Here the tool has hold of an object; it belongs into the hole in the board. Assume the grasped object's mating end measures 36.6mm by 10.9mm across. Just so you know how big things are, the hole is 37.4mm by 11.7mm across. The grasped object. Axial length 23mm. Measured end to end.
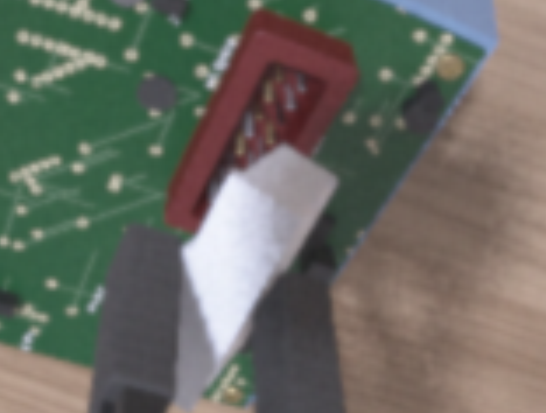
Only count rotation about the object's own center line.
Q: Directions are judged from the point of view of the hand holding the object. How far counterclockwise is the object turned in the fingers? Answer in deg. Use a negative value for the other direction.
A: -2

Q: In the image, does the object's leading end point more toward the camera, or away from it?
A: away

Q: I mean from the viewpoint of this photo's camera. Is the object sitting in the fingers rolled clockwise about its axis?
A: yes
